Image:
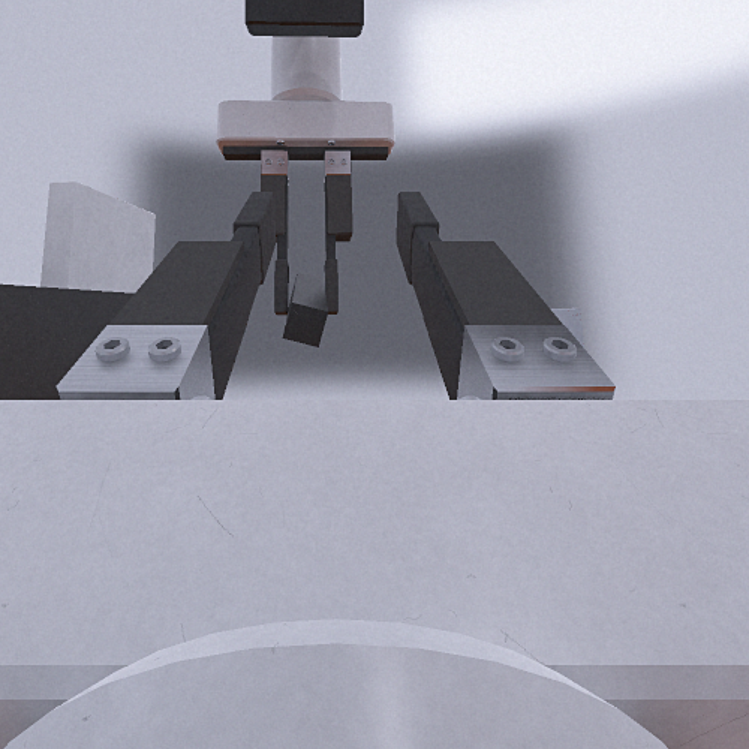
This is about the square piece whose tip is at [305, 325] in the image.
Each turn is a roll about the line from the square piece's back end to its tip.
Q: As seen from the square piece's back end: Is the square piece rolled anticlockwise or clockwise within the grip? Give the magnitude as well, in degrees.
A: Anticlockwise, 16°
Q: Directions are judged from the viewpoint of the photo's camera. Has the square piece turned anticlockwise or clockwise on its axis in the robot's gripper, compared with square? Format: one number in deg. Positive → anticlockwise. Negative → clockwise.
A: -16
